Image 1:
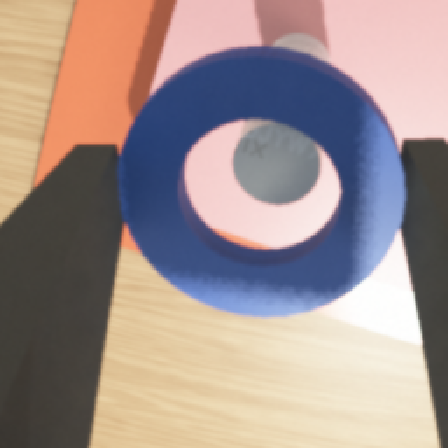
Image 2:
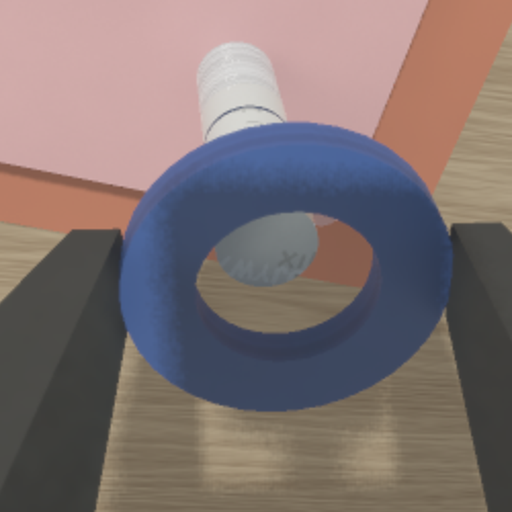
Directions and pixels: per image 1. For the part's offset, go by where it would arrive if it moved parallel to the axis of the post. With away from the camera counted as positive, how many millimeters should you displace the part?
-0.8 mm
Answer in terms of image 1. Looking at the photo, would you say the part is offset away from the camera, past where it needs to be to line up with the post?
Yes
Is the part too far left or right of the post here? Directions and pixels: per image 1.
left
